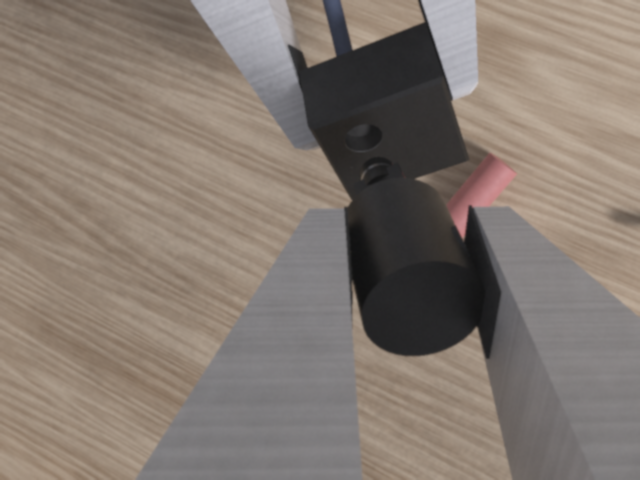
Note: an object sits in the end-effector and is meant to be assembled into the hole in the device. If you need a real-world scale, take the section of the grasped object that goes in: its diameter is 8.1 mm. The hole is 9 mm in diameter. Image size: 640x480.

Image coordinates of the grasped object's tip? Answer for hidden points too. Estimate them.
[376, 171]
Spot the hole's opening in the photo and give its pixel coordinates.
[363, 138]
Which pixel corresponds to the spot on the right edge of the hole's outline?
[382, 134]
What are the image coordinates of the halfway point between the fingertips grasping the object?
[405, 237]
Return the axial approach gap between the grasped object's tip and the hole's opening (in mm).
12
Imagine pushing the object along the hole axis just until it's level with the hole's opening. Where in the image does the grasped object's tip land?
[368, 134]
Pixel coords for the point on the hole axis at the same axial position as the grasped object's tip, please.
[372, 175]
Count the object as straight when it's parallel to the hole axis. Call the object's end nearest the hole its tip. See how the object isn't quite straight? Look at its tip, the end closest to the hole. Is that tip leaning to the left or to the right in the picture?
Left
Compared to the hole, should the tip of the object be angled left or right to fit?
Right.
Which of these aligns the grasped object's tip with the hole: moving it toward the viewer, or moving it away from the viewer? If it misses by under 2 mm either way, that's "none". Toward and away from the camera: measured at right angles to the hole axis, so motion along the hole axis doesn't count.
none
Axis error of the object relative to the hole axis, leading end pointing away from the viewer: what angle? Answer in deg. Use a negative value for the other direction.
18
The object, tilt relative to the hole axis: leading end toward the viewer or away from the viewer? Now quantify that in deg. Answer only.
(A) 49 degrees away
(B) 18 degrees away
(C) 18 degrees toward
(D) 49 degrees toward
B
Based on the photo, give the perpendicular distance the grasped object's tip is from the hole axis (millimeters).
2
